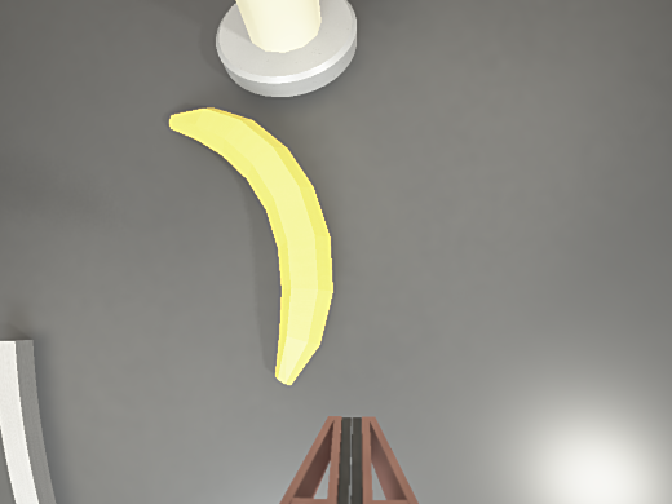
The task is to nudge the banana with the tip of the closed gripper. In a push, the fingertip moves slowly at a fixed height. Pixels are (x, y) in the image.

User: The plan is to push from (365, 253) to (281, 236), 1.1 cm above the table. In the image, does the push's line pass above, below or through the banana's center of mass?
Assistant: Below it

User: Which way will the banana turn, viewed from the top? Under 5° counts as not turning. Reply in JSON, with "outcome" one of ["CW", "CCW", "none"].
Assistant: {"outcome": "CW"}
